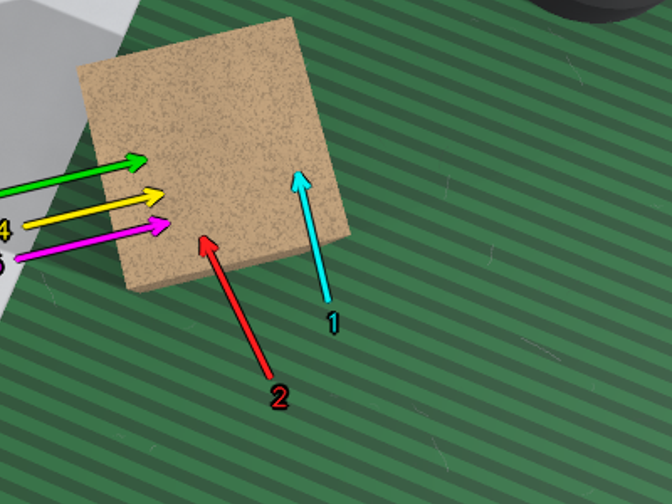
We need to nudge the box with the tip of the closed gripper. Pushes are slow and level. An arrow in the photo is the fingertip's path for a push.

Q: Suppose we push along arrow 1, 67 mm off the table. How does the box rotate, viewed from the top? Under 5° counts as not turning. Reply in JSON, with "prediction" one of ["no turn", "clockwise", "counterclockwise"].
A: {"prediction": "counterclockwise"}

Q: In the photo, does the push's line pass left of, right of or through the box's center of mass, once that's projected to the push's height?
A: Right of it

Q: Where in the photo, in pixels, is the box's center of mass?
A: (205, 172)

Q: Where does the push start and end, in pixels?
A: From (328, 300) to (298, 174)
